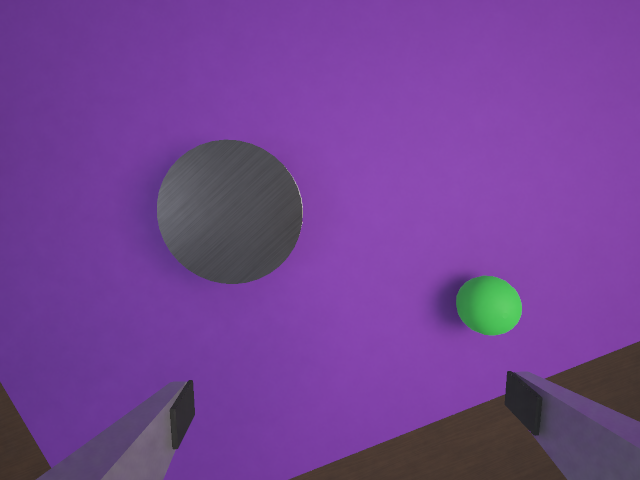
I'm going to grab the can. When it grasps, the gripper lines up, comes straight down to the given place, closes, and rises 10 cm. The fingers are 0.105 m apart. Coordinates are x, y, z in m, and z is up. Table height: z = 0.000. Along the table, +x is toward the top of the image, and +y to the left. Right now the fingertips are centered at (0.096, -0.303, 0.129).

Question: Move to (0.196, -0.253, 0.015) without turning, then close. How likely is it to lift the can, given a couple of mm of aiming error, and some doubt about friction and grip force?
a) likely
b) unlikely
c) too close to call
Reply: b

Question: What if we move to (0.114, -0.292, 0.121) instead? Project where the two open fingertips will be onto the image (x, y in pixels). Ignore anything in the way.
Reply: (167, 337) and (467, 330)

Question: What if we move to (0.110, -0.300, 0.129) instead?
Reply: (182, 357) and (499, 349)
